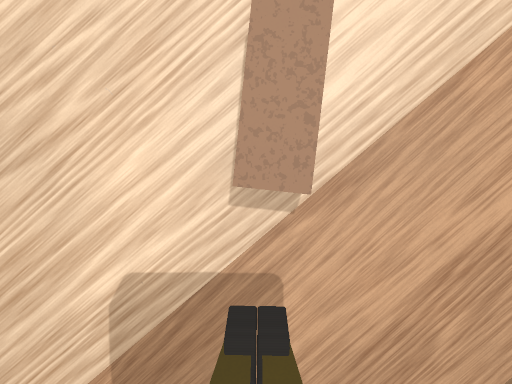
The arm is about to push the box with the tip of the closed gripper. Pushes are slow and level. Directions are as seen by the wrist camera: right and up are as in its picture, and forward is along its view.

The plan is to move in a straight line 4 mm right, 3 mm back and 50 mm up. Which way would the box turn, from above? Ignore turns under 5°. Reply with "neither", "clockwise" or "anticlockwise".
neither
